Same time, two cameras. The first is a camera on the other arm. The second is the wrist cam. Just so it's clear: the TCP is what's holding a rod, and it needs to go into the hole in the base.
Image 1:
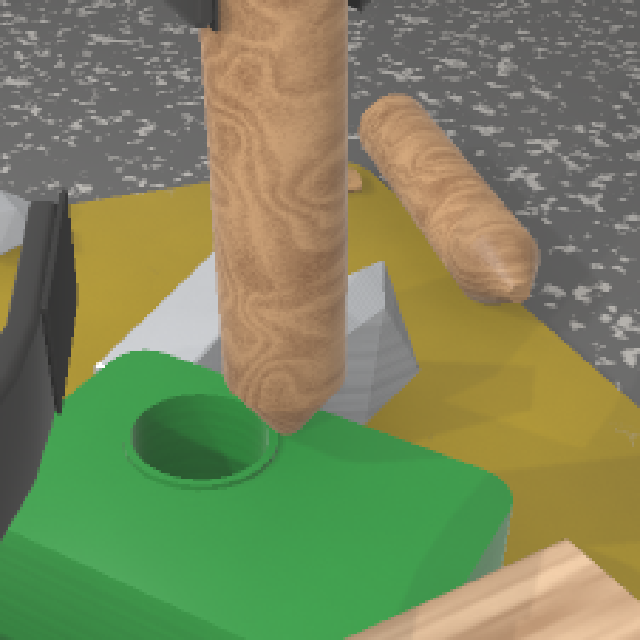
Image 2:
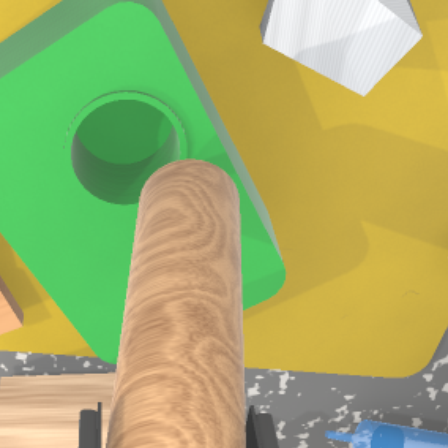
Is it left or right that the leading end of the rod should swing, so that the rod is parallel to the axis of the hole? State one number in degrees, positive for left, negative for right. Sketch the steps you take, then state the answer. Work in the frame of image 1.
Leading end at [286, 424]
50 mm back along its center line: [280, 217]
If it were straight, that would be at [298, 204]
The difference has a component of 19.1 px left
At about 5.5 px/mm, that's 19.1 / 5.5 = 3.5 mm
Its tail end leans asin(3.5 / 50) = 4° that way, so its leading end points right
Answer: 4
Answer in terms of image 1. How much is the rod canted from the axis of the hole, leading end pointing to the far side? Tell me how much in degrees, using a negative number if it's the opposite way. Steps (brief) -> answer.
If it were straight, the rod would be seen about 53° from end-on
It's seen about 48° from end-on
Its tail end leans 53 - 48 = 5° to the near side, so its leading end points to the far side
Answer: 5
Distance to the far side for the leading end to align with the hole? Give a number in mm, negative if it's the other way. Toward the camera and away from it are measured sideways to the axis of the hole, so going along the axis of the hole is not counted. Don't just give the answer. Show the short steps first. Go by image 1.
Image 1: leading end at [286, 424], hole at [200, 434]
Image 2: leading end at [190, 175], hole at [125, 154]
Let g be the gap along the axis, d the offset away from image 1's camera, and s the offset to the right in image 1
s ≈ 17.2 mm
In image 1 it looks 2.2 mm out along the axis: 0.79 g + 0.61 d - 0.03 s = 2.2
In image 2 it looks 6.0 mm out along the axis: 0.43 g - 0.76 d + 0.5 s = 6.0
Solving: g = 0.6 mm, d = 3.7 mm
Answer: -3.7
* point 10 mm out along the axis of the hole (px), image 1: [201, 393]
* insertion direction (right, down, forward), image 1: [-0.04, 0.88, 0.48]
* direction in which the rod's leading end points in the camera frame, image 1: [0.03, 0.83, 0.56]
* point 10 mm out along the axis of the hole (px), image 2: [126, 173]
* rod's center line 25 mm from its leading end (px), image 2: [187, 229]
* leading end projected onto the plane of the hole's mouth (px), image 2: [190, 174]
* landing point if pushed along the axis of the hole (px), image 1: [286, 426]
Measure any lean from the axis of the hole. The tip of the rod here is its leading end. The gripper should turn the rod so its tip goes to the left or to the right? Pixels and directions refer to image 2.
So the tip goes to the left.
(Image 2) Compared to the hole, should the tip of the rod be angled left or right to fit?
Left.
